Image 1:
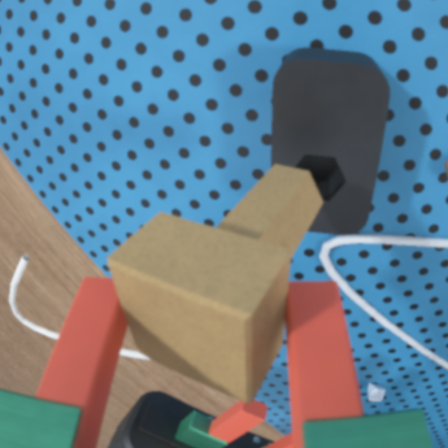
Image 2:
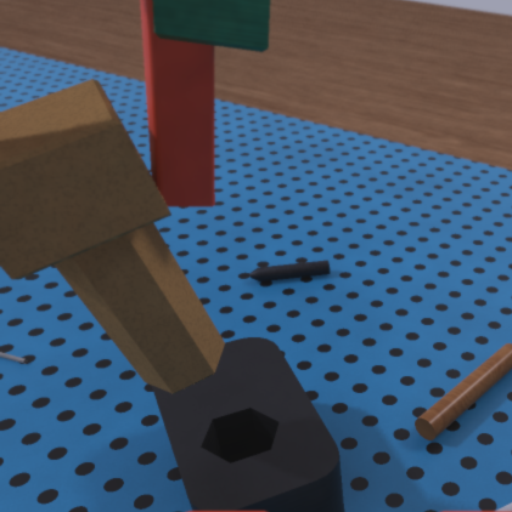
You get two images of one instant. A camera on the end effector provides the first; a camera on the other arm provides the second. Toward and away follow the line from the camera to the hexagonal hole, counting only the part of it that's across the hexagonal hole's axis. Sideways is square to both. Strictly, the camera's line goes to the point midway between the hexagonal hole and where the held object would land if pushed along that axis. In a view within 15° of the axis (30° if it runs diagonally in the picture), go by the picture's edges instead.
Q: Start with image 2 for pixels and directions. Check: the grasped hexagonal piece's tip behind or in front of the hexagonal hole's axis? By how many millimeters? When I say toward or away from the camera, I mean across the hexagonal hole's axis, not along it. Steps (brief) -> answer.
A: Image 2: tip at (186, 364), hexagonal hole at (241, 434)
Image 1: tip at (290, 193), hexagonal hole at (317, 178)
Let g be the gap along the axis, d the offset away from image 2's camera, and s the offset to the right in image 2
s ≈ -10.1 mm
In image 2 it looks 23.7 mm out along the axis: 0.73 g + 0.69 d + 0.02 s = 23.7
In image 1 it looks 6.2 mm out along the axis: 0.48 g - 0.87 d + 0.1 s = 6.2
Solving: g = 26.7 mm, d = 6.4 mm
Final answer: 6.4 mm behind
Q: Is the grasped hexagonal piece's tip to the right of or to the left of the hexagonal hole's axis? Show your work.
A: Tip at (186, 364), hexagonal hole at (241, 434)
Gap along the axis ≈ 26.7 mm
Pushed straight in, it lands at (205, 428)
Its miss has a component of 33.3 px to the left
Scale that way ≈ 3.3 px/mm
Offset = 33.3 / 3.3 = 10.1 mm
Final answer: Left
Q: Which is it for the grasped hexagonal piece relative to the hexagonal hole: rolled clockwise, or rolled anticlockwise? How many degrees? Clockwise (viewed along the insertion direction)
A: 0°
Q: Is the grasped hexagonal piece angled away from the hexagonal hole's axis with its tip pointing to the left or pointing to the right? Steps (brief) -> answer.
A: Tip at (186, 364)
50 mm back along its center line: (85, 214)
If it were straight, that would be at (139, 200)
The difference has a component of 57.1 px to the left
At about 4.64 px/mm, that's 57.1 / 4.64 = 12.3 mm
Its rear end leans asin(12.3 / 50) = 14° that way, so its tip points to the right
Final answer: Right
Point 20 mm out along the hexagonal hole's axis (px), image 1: (315, 203)
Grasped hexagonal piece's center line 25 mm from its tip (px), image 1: (262, 231)
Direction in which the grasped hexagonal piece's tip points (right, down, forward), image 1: [0.42, -0.50, 0.76]
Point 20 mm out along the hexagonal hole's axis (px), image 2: (229, 386)
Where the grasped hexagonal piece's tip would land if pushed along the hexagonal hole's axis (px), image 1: (296, 160)
